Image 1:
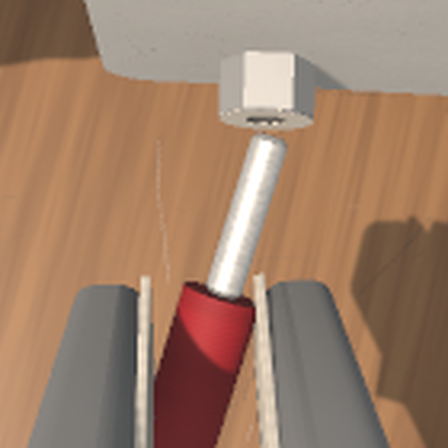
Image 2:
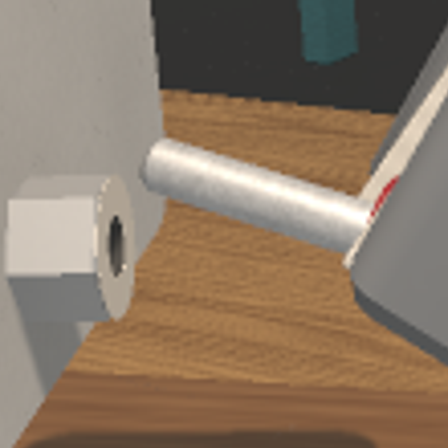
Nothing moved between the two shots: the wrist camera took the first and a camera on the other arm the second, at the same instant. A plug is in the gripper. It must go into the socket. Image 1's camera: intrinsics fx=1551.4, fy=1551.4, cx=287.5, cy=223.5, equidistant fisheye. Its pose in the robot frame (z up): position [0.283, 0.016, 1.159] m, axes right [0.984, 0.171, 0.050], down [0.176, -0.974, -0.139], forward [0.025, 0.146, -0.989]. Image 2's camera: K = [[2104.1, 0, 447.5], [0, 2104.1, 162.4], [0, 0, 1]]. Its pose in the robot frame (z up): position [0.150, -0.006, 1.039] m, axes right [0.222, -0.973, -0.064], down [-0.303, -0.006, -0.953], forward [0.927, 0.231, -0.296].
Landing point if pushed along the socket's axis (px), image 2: (108, 163)
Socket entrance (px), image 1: (266, 119)
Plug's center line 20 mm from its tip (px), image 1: (216, 311)
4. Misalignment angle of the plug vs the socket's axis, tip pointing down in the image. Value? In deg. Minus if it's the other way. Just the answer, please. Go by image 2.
-18
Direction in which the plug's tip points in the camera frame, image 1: [0.30, -0.95, -0.10]
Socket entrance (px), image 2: (116, 246)
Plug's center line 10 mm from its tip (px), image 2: (277, 202)
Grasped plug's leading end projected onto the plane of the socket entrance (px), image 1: (273, 108)
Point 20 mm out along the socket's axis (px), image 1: (258, 298)
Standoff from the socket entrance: 3.0 mm
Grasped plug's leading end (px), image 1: (271, 136)
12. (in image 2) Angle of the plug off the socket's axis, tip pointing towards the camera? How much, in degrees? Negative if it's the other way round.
-10
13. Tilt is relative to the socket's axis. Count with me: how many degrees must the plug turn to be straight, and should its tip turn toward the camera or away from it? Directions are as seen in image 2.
10 degrees, toward the camera.
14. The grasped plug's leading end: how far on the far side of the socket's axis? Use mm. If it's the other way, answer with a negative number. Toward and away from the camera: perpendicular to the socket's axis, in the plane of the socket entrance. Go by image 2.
-1.4
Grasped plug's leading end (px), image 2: (150, 162)
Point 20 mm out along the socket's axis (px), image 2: (392, 238)
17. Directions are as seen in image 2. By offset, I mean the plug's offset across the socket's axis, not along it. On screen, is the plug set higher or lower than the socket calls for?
higher
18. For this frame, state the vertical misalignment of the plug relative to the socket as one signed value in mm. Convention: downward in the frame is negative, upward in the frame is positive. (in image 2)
+5.9 mm
